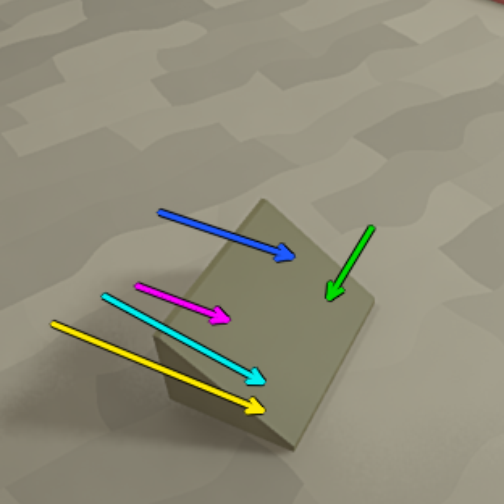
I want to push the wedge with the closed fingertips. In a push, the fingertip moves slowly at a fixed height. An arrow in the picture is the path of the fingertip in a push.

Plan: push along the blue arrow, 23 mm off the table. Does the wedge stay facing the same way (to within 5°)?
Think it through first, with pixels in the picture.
The push goes from (160, 212) to (291, 256).
In the picture, it goes mostly right.
The center of mass is at (260, 321). Projected to the push's height, it's at (258, 290).
The push's line passes above the center of mass.
Pushing right, above the center of mass, turns it clockwise.
Answer: No.
